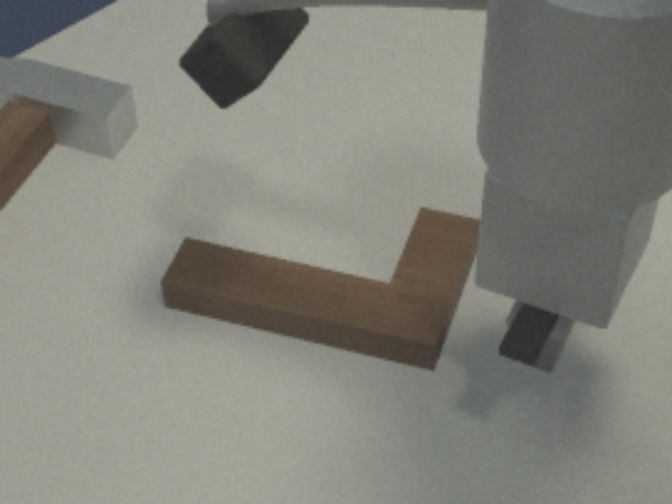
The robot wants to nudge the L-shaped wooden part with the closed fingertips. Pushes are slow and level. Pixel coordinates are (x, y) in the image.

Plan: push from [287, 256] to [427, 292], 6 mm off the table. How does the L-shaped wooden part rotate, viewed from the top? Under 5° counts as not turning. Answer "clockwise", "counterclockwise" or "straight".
clockwise

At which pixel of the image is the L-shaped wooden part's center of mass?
[343, 291]

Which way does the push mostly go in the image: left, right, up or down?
right
